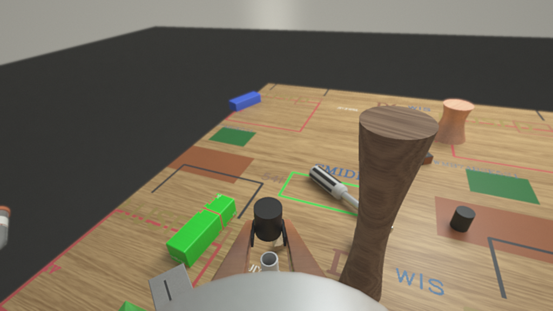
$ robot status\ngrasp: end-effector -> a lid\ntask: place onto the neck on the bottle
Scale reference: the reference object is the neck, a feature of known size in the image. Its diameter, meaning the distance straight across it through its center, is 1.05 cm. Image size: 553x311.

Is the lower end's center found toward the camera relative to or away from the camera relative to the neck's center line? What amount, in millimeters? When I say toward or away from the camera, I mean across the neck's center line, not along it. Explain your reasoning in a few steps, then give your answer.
Lower end at (268, 230), neck at (269, 258)
Gap along the axis ≈ 20.2 mm
Pushed straight on, it lands at (270, 253)
Its miss has a component of 5.0 px away from the camera
Scale that way ≈ 1.45 px/mm
Offset = 5.0 / 1.45 = 3.4 mm
Final answer: Away, 3.4 mm
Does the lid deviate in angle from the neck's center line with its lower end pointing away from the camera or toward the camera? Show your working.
If it were straight, the lid would be seen about 41° from end-on
It's seen about 37° from end-on
Its tail end leans 41 - 37 = 4° toward the camera, so its lower end points away from the camera
Final answer: Away
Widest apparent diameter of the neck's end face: 18 px
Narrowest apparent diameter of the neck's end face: 15 px
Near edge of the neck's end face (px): (269, 266)
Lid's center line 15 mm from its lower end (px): (268, 212)
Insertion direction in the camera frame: [0.04, 0.82, 0.57]
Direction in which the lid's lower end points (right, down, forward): [-0.01, 0.78, 0.62]
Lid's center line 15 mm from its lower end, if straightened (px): (266, 211)
